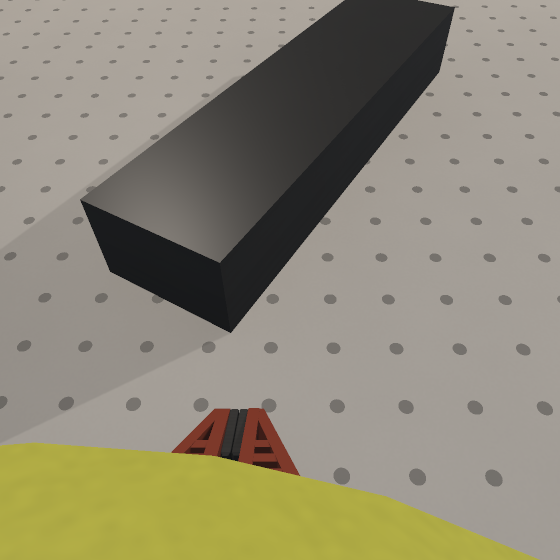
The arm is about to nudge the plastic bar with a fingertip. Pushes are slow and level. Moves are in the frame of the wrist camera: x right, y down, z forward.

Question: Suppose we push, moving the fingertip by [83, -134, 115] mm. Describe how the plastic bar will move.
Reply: It slides along with almost no turn.

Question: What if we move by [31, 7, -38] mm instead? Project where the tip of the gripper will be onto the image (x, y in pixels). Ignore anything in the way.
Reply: [446, 549]
